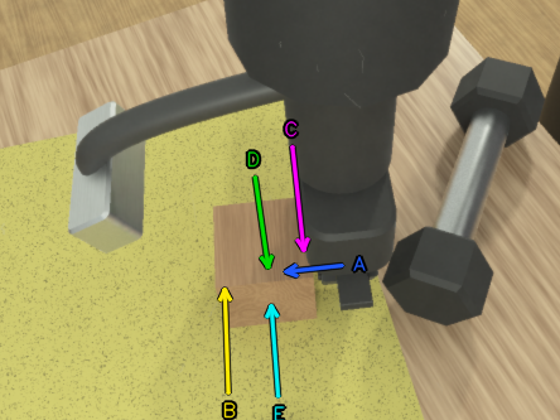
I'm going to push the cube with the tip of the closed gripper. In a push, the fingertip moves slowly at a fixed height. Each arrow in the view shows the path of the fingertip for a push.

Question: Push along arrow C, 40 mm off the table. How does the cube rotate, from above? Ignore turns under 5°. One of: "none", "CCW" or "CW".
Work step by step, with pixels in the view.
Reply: The push goes from (292, 146) to (303, 249).
In the view, it goes mostly down.
The center of mass is at (266, 263). Projected to the push's height, it's at (263, 249).
The push's line passes right of the center of mass.
Pushing down, right of the center of mass, turns it clockwise.
Answer: CW
